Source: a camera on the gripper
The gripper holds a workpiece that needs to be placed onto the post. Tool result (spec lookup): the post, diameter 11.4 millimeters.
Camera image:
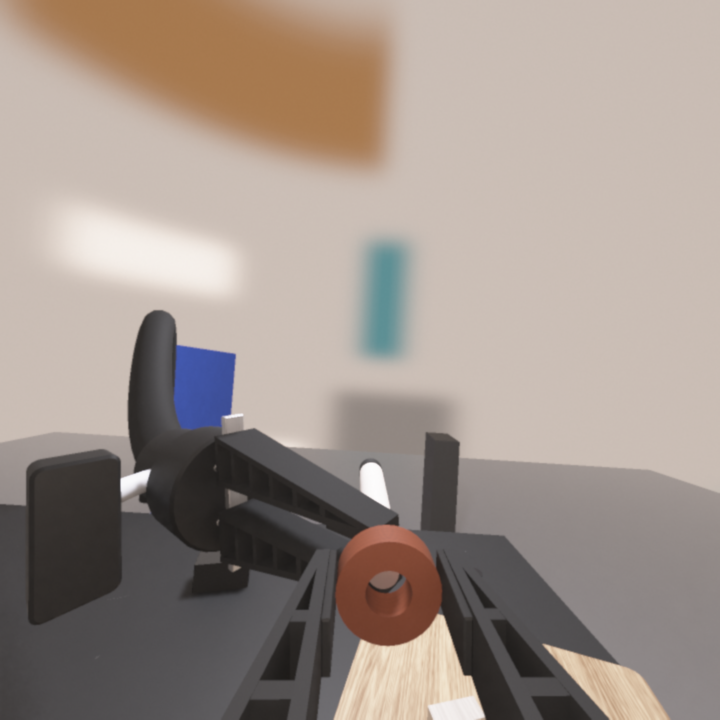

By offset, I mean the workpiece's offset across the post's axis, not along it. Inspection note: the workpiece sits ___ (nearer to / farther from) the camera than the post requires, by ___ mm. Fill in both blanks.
Nearer to, 1 mm
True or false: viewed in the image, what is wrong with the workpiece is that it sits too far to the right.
True
